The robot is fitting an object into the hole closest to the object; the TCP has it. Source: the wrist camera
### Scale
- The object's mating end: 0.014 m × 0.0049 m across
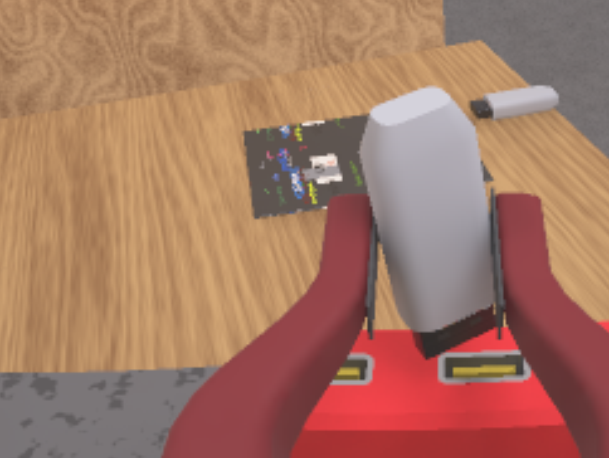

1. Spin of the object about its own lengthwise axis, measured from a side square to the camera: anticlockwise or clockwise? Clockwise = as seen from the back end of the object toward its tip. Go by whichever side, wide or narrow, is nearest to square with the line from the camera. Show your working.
Across its tip, its midline runs from [420, 353] to [491, 320]
Square to the camera, that would run from [416, 344] to [496, 328]
So it's rolled about 20° anticlockwise
=> Anticlockwise

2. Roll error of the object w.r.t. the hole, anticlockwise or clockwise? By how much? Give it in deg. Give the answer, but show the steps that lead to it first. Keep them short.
Across its tip, its midline runs from [420, 353] to [491, 320]
Matched to the hole, that would run from [416, 341] to [496, 332]
So it's rolled about 27° anticlockwise
=> Anticlockwise, 27°

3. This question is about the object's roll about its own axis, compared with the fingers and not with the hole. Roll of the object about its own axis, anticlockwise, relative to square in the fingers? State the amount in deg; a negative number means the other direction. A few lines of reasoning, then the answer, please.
Across its tip, its midline runs from [420, 353] to [491, 320]
Square in the fingers, that would run from [416, 341] to [496, 331]
So it's rolled about 27° anticlockwise
=> 27

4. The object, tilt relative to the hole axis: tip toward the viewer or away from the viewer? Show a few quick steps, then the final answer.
Tip at [456, 336]
30 mm back along its center line: [428, 198]
If it were straight, that would be at [452, 206]
The difference has a component of 10.1 px away from the viewer
At about 4.17 px/mm, that's 10.1 / 4.17 = 2.4 mm
Its back end leans asin(2.4 / 30) = 5° that way, so its tip points toward the viewer
=> Toward

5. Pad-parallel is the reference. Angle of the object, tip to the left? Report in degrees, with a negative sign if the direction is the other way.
-9

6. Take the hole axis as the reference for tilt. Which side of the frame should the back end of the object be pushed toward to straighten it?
Right
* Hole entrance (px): [484, 367]
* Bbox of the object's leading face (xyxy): [414, 312, 498, 361]
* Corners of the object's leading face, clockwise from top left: [414, 345], [484, 312], [498, 327], [426, 361]
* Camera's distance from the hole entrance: 16.7 cm
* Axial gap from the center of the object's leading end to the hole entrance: 8.5 mm
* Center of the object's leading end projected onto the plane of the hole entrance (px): [457, 367]
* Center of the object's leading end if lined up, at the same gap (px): [484, 336]
